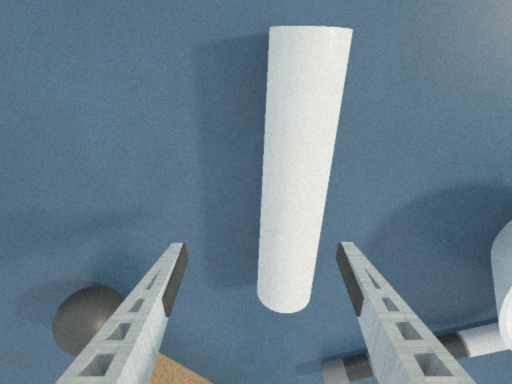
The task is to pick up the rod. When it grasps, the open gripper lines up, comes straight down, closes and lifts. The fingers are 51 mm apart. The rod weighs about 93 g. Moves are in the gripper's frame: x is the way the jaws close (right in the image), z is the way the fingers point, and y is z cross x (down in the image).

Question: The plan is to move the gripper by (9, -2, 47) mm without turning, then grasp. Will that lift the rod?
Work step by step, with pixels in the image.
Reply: Open fingertips: (226, 187) and (332, 186)
Their height above the table: 17 mm
Way in: clear.
The fingers overlap it by 14 mm from their tips.
Width at the pads: 31 mm
Once gripped, the pads press on it about 5° from head-on.
Weight: about 93 g
Center of mass: (294, 188), 2 mm horizontally from the middle of where it's gripped
The pads can hold that.
Answer: Yes.
